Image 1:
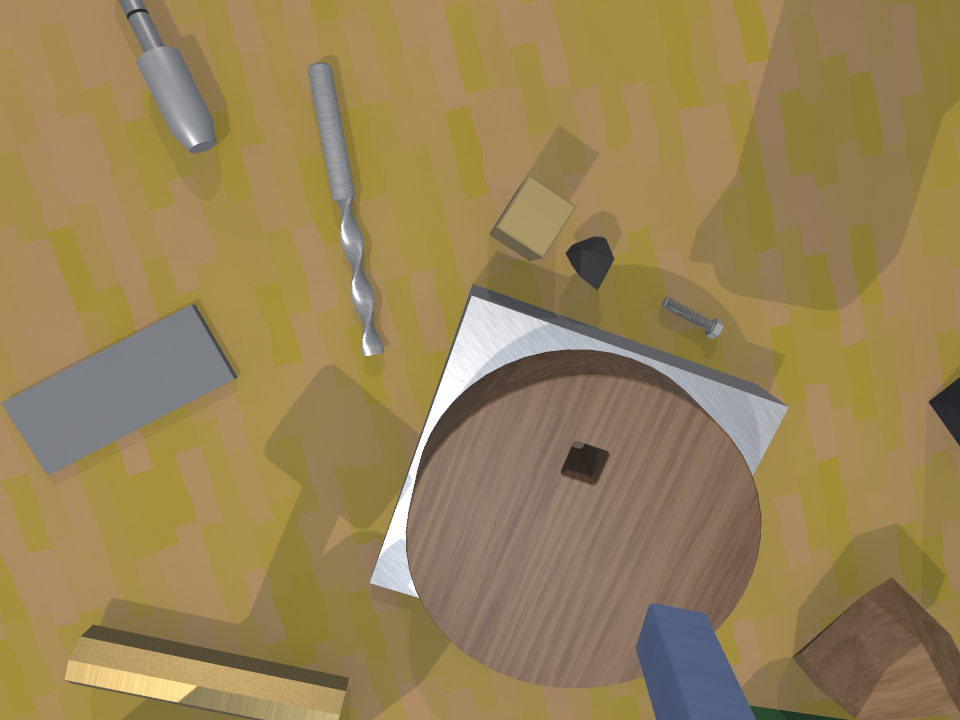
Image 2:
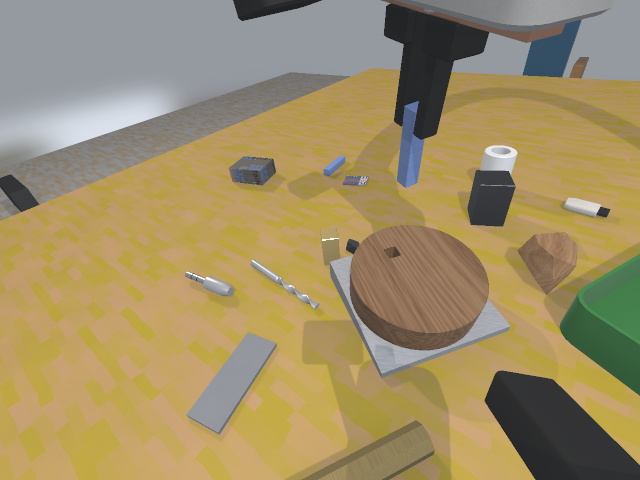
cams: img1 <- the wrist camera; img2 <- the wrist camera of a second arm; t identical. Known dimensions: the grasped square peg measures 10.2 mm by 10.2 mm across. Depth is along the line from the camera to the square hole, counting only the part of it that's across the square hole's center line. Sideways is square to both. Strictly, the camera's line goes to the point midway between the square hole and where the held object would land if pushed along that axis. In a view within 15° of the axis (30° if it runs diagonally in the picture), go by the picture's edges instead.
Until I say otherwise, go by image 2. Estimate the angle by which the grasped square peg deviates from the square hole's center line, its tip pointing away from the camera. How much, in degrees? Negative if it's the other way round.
1
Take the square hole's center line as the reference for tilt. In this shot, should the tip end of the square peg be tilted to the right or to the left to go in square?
It should be tilted to the left.
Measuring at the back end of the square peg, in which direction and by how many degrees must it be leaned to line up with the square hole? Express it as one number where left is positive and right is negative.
-2°
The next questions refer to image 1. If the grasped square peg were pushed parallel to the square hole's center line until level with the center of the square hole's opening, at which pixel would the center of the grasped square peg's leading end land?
(597, 460)
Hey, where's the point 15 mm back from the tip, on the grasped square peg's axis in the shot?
(697, 702)
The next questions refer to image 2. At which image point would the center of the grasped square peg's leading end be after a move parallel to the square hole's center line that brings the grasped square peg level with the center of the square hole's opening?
(394, 249)
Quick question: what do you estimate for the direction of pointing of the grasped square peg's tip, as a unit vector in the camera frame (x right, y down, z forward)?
[0.09, 0.67, 0.73]
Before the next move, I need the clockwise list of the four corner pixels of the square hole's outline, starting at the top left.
(383, 249), (395, 245), (401, 255), (389, 258)
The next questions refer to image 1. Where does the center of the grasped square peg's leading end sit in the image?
(671, 633)
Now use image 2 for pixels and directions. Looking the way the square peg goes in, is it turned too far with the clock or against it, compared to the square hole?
Against it
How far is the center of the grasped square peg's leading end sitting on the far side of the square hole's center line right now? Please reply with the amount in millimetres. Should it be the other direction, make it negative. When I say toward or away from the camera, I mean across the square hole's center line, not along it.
3
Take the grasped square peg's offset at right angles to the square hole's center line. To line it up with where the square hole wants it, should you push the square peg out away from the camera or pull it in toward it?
Pull in
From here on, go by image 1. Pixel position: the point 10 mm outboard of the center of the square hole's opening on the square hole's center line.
(591, 480)
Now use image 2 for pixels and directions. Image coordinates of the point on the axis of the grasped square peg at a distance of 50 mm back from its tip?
(416, 109)
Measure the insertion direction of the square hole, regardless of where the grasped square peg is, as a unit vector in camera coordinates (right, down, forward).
[0.04, 0.69, 0.73]
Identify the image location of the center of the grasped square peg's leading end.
(406, 181)
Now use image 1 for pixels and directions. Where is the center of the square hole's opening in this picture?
(585, 463)
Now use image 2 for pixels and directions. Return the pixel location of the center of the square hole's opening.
(392, 252)
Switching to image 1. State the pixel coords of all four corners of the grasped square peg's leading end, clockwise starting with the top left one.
(649, 602), (708, 613), (691, 662), (634, 651)
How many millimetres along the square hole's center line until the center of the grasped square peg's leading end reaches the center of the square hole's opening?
69 mm
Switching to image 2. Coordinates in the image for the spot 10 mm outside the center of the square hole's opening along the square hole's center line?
(393, 243)
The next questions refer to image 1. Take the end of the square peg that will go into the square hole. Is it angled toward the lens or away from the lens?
Away from the lens
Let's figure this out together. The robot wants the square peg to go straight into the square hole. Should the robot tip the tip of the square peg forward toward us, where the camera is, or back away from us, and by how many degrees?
Forward toward us, 2 degrees.
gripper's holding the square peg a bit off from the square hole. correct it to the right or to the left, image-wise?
to the left
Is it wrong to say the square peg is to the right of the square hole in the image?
No
